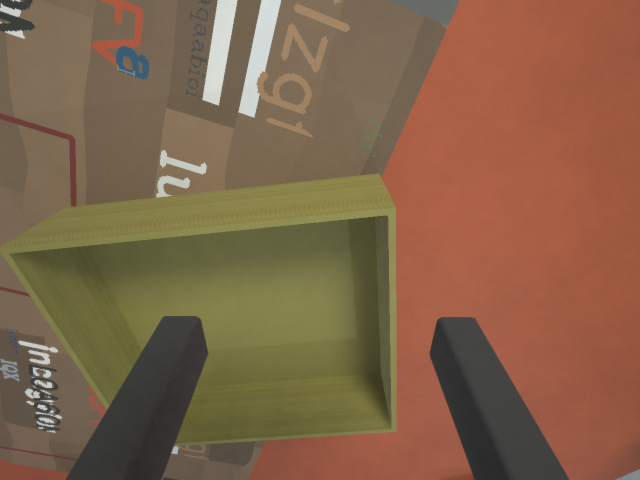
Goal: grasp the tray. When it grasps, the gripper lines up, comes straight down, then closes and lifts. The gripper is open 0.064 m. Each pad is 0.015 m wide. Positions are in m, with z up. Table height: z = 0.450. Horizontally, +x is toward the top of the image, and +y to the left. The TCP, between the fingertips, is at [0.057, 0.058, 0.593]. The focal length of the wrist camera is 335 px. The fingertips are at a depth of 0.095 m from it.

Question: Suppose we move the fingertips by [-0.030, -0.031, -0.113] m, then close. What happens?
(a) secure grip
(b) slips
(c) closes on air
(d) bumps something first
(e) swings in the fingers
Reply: a

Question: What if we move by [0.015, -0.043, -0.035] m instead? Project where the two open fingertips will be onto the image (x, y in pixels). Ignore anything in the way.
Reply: [351, 231] and [533, 231]

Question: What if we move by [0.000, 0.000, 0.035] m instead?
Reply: [149, 472] and [486, 473]
